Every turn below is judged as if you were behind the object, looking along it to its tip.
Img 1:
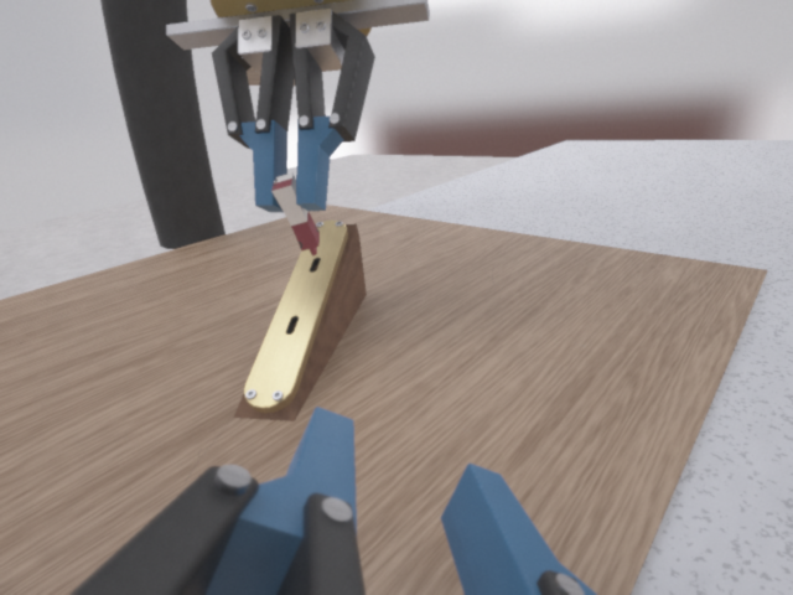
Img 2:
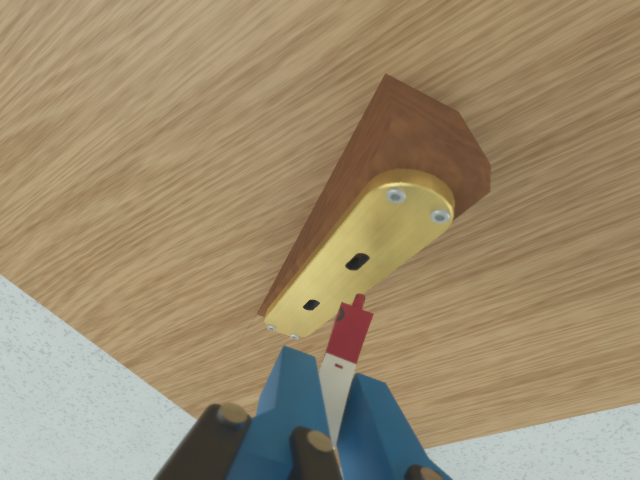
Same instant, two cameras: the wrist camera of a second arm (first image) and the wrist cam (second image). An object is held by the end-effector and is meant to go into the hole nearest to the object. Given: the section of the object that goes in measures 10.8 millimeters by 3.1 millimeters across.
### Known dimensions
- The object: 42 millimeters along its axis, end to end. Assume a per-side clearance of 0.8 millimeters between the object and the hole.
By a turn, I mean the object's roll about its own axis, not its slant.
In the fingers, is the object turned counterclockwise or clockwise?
counterclockwise

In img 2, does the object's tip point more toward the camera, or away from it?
away
